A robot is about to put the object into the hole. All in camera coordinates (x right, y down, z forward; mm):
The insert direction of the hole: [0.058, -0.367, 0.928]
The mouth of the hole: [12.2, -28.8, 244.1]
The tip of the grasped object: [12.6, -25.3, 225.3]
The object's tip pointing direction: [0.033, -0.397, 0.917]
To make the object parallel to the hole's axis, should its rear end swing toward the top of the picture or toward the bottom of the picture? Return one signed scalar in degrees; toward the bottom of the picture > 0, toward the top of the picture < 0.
-1.9
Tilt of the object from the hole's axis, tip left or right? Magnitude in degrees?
Left, 1.4°
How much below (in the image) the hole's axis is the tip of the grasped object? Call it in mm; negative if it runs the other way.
-3.7
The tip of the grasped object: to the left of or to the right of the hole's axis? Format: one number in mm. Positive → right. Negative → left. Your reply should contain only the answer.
1.5
